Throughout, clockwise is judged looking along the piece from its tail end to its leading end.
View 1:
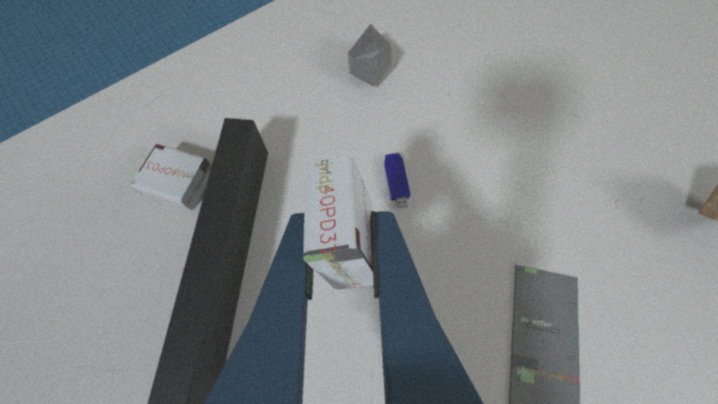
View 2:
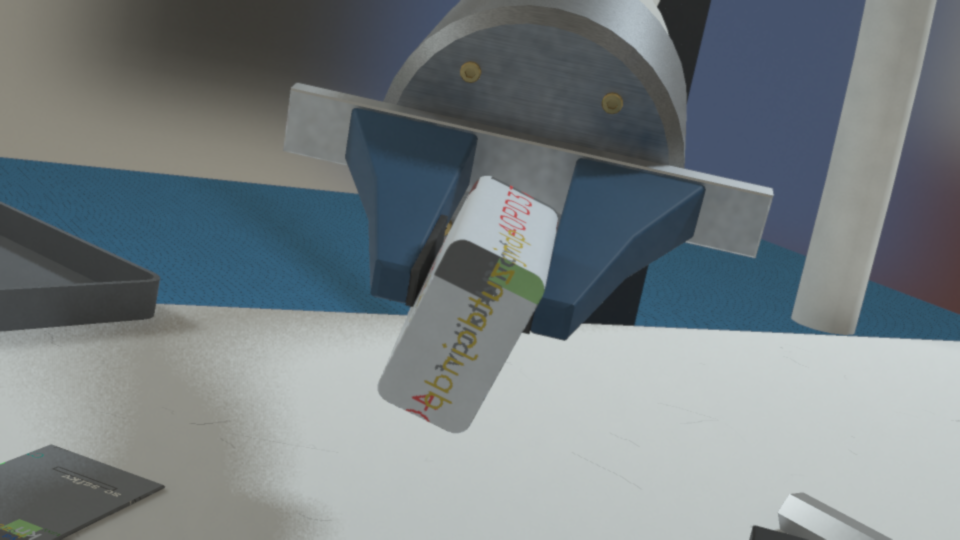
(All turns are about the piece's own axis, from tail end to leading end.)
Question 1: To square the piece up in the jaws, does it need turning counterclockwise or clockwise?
Clockwise
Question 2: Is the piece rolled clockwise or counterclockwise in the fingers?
Counterclockwise
